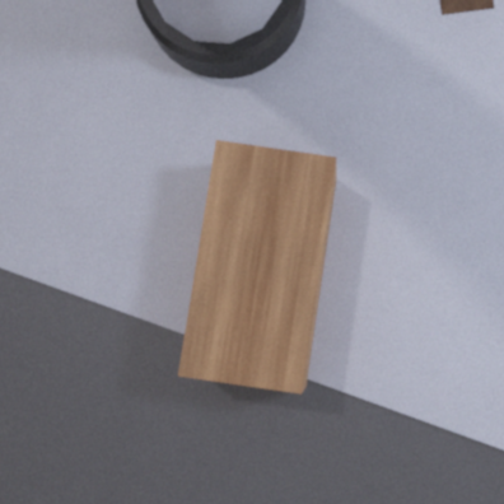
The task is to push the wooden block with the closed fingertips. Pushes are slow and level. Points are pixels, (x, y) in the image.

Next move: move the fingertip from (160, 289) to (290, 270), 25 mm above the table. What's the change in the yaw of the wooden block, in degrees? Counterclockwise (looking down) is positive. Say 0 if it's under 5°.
24
